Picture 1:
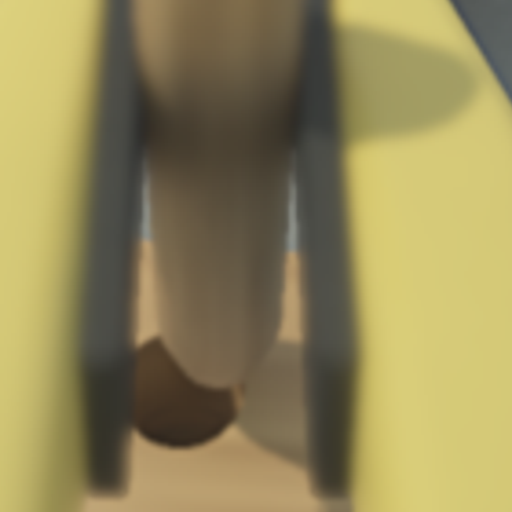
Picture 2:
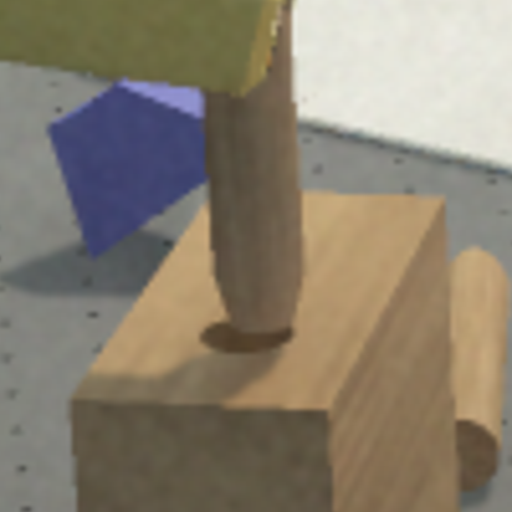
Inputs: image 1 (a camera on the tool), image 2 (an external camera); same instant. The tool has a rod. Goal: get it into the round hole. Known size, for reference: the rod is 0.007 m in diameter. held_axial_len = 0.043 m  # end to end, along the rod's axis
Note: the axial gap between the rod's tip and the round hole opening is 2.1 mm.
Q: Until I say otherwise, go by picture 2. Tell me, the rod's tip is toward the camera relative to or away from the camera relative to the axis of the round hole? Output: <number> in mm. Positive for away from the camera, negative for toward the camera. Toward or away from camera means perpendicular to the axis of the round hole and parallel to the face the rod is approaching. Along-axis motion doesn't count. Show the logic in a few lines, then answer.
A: Picture 2: lower end at (262, 320), round hole at (247, 334)
Picture 1: lower end at (219, 347), round hole at (180, 388)
Let g be the gap along the axis, d the offset away from picture 2's camera, and s the offset to the right in picture 2
s ≈ 1.2 mm
In picture 2 it looks 1.0 mm out along the axis: 0.92 g + 0.39 d = 1.0
In picture 1 it looks 2.3 mm across the axis (right is positive): -0.99 d - 0.12 s = 2.3
Solving: g = 2.1 mm, d = -2.5 mm
=> -2.5
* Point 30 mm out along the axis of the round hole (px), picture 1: (168, 100)
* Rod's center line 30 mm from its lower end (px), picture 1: (219, 44)
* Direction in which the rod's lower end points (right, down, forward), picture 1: [0.00, 0.61, 0.79]
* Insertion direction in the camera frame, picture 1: [0.00, 0.61, 0.79]
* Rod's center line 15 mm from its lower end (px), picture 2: (250, 135)
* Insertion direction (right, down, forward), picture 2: [0.04, 0.94, 0.33]
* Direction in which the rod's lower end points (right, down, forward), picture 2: [0.04, 0.94, 0.33]
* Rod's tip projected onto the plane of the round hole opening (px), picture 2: (263, 346)
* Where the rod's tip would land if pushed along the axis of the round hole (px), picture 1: (219, 363)
